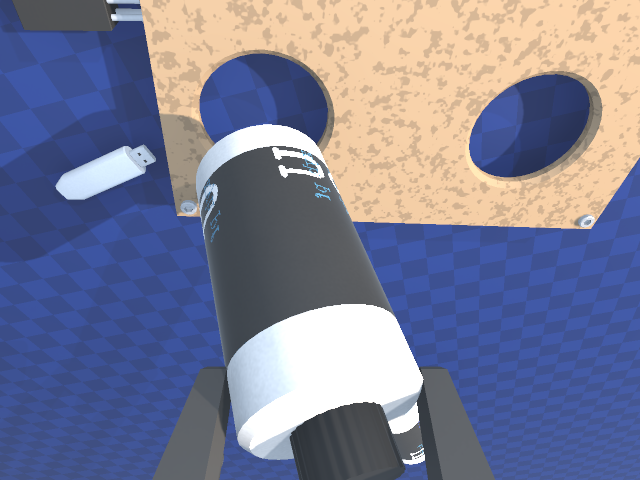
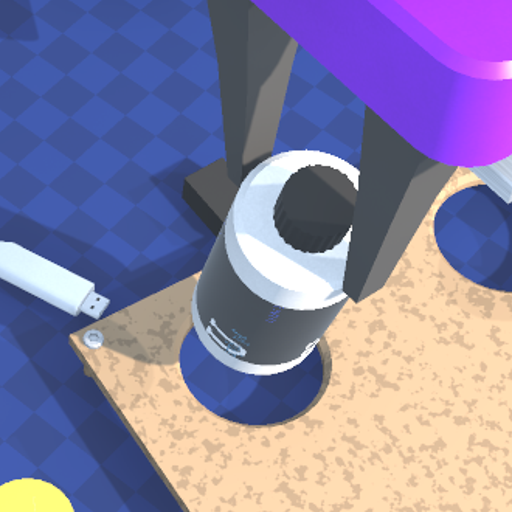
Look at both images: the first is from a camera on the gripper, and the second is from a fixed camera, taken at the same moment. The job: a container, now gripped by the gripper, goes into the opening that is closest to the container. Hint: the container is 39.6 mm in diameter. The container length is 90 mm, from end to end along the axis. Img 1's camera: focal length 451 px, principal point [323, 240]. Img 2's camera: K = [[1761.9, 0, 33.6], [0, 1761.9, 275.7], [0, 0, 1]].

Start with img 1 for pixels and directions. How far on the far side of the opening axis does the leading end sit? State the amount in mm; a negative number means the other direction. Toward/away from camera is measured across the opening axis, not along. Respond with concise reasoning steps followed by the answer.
Img 1: leading end at [260, 175], opening at [264, 121]
Img 2: leading end at [256, 313], opening at [252, 358]
Let g be the gap along the axis, d the offset away from img 1's camera, and s the offset to the right in img 1
s ≈ 0.3 mm
In img 1 it looks 16.3 mm out along the axis: 0.49 g + 0.87 d = 16.3
In img 2 it looks 13.4 mm out along the axis: 0.53 g - 0.56 d - 0.64 s = 13.4
Solving: g = 28.5 mm, d = 2.7 mm
=> 2.7
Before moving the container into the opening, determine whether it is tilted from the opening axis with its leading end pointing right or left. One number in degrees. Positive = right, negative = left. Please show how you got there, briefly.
Leading end at [260, 175]
50 mm back along its center line: [301, 309]
If it were straight, that would be at [251, 304]
The difference has a component of 51.3 px right
At about 4.26 px/mm, that's 51.3 / 4.26 = 12.0 mm
Its rear end leans asin(12.0 / 50) = 14° that way, so its leading end points left
=> -14
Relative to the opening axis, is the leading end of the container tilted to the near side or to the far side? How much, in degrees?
4 degrees to the near side
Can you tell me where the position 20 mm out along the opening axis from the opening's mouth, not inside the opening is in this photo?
[261, 152]
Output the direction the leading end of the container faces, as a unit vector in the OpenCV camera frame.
[-0.28, -0.74, 0.61]
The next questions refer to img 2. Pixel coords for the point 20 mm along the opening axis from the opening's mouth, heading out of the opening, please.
[260, 324]
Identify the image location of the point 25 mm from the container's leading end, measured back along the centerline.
[272, 285]
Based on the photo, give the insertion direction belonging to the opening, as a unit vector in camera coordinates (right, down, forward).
[-0.01, 0.55, 0.83]
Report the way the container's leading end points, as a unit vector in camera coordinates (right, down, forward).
[-0.06, 0.33, 0.94]
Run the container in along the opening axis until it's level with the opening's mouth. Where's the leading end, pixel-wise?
[245, 362]
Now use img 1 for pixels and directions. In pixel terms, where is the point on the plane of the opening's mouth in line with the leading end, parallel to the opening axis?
[264, 127]
